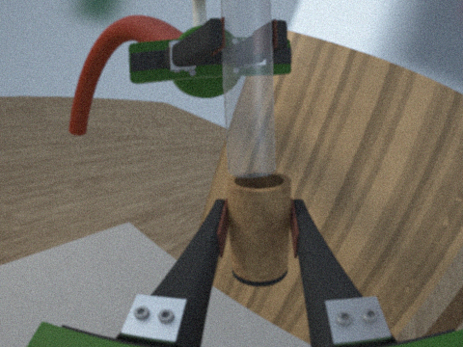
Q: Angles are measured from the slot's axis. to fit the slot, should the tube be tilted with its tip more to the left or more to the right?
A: left

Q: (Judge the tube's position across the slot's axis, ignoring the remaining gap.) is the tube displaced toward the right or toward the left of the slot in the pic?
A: toward the left

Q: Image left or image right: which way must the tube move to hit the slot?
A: Image right
